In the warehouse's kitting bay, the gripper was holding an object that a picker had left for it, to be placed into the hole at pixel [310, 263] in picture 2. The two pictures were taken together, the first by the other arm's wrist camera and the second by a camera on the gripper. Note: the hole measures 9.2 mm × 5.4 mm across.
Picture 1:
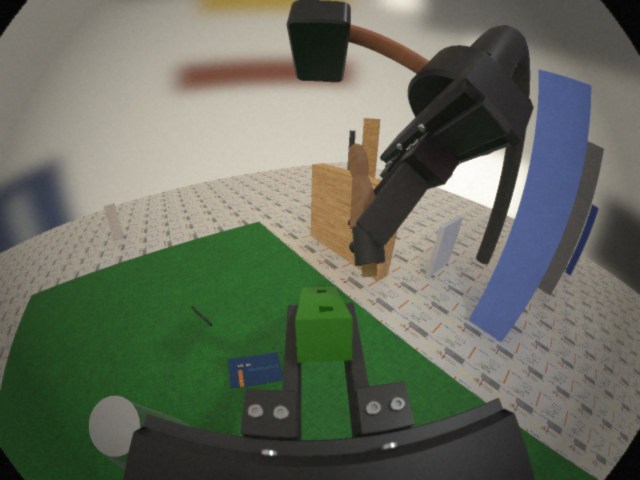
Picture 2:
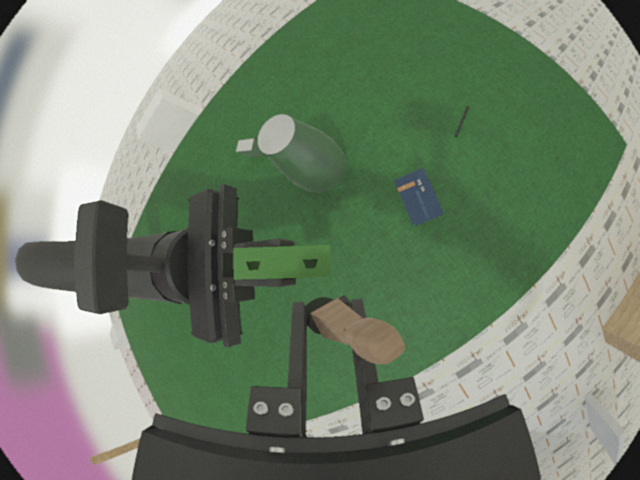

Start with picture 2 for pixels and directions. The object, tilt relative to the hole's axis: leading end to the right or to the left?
Left
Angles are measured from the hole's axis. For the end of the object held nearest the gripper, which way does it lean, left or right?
right
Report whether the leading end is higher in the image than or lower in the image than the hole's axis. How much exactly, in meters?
Lower, 0.0262 m
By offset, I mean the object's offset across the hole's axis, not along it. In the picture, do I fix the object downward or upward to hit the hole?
Fix it upward in the picture.
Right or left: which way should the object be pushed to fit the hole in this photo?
It should be pushed to the left.
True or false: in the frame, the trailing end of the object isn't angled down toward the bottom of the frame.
True
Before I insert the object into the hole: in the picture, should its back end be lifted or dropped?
Dropped
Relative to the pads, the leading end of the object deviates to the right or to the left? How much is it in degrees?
Left, 15 degrees
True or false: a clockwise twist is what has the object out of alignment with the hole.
False
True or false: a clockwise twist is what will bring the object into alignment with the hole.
True
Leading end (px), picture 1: (370, 276)
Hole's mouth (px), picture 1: (322, 291)
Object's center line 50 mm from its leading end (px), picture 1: (361, 188)
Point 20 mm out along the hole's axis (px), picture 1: (321, 252)
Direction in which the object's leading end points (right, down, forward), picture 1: [0.06, 0.98, -0.18]
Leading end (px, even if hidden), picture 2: (315, 309)
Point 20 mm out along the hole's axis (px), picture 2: (312, 263)
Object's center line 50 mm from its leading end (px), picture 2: (349, 327)
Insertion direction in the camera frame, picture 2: [-0.07, 0.11, 0.99]
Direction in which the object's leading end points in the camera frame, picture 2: [-0.24, 0.14, 0.96]
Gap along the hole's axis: 0.0064 m
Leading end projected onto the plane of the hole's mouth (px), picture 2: (314, 307)
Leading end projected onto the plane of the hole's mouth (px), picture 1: (371, 288)
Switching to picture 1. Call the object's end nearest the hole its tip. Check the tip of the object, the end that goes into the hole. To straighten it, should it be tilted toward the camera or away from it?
Away from it
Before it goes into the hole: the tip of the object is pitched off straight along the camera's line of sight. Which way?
Toward the lens
